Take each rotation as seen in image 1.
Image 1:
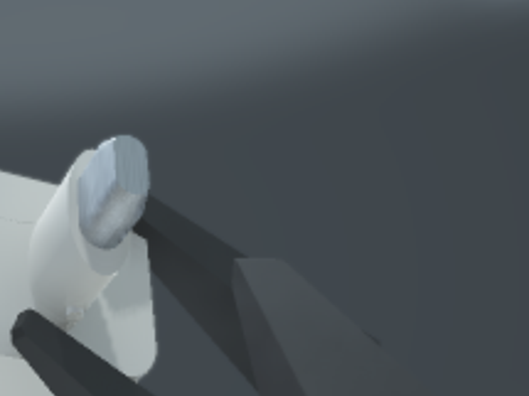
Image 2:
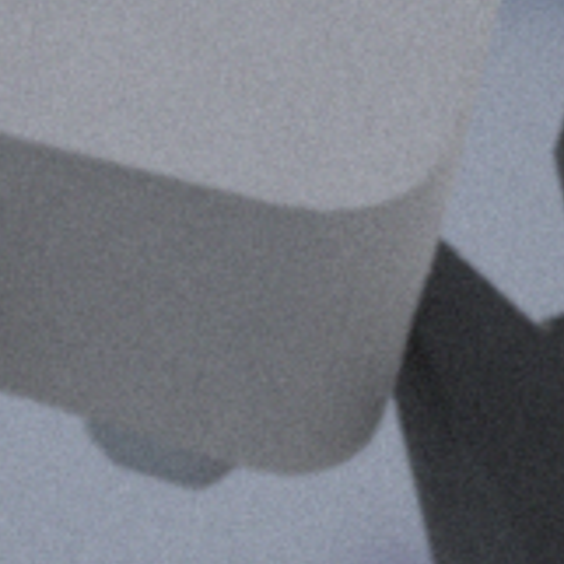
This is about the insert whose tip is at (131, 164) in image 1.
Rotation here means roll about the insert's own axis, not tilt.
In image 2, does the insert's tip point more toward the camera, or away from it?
away
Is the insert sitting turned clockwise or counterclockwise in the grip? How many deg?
21° counterclockwise
